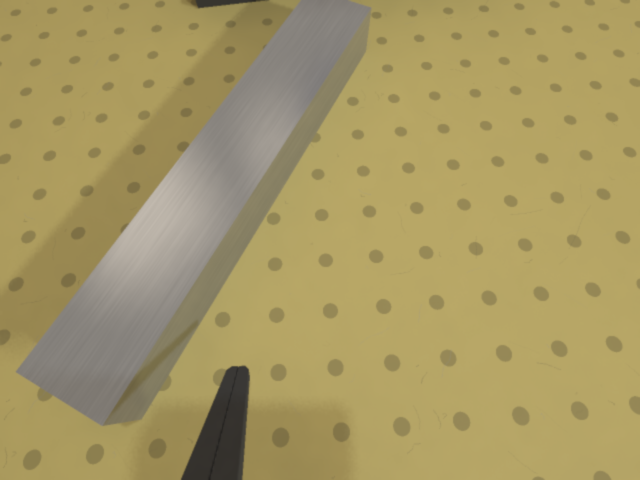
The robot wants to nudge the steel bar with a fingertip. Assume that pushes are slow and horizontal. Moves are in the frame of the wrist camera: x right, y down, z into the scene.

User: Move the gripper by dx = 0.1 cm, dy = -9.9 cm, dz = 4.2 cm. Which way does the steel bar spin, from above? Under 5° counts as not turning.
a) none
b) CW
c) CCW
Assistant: a
